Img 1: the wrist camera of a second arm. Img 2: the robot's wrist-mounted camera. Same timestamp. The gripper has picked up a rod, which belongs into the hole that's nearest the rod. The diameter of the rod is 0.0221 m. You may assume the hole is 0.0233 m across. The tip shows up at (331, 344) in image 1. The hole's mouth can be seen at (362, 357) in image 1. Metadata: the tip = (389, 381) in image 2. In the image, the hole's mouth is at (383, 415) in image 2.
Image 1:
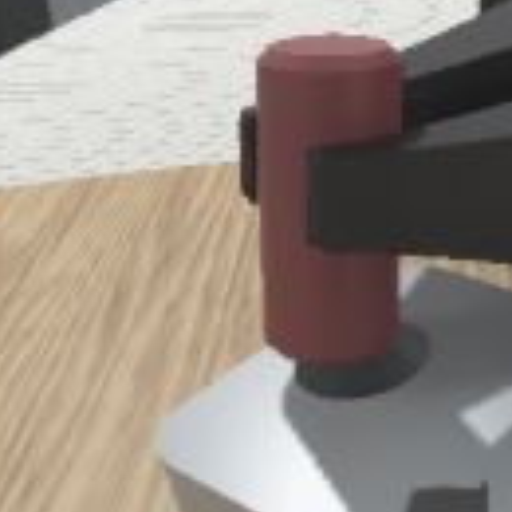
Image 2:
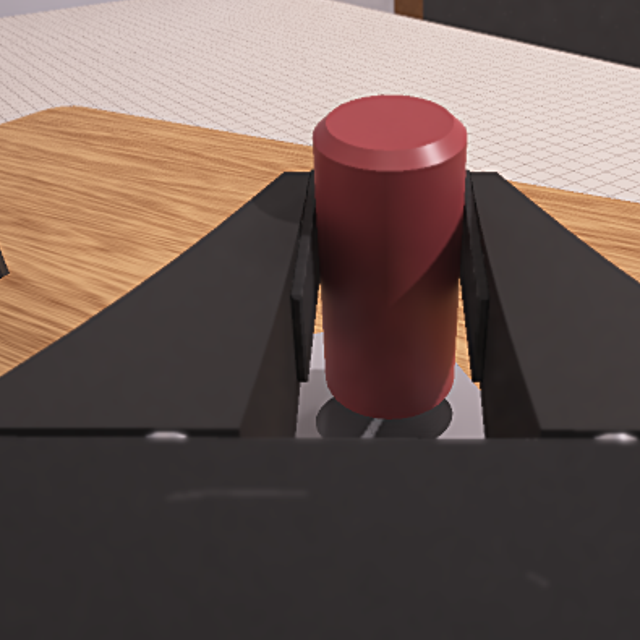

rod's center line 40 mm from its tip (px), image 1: (329, 104)
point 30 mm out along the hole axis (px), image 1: (325, 197)
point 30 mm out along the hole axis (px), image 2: (370, 249)
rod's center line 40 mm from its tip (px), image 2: (389, 178)
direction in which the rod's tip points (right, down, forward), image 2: [0.01, 0.83, 0.55]
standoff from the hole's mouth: 0.41 cm
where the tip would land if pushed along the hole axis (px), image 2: (391, 402)
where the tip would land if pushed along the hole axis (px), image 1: (336, 364)
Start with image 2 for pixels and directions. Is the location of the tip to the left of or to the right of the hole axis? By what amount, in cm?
right, 0.15 cm
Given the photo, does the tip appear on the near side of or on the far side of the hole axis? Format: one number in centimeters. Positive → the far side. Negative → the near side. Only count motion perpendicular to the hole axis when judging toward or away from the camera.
0.42
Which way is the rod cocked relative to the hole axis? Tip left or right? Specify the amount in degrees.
left, 3°
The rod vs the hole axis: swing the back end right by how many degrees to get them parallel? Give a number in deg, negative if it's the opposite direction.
-3
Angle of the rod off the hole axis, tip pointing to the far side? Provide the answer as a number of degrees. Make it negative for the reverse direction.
14
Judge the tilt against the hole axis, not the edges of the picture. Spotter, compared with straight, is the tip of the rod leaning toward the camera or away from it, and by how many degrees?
Away from the camera, 14°
